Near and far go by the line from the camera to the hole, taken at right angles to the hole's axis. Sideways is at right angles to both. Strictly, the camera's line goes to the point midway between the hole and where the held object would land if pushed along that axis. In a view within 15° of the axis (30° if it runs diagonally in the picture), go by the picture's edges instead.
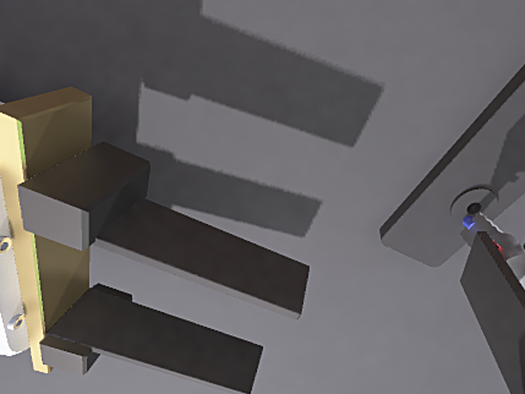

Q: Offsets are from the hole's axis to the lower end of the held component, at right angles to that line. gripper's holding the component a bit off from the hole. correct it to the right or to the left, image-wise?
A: to the right
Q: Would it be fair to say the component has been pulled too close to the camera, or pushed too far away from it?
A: pushed
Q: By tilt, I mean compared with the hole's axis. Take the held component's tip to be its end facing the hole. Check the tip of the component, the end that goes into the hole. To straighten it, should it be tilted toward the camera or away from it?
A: Toward the camera
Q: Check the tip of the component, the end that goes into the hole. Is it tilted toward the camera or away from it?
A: Away from it
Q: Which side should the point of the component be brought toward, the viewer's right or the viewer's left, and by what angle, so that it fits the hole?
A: The viewer's right, 7.8°
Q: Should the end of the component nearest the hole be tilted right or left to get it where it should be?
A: right
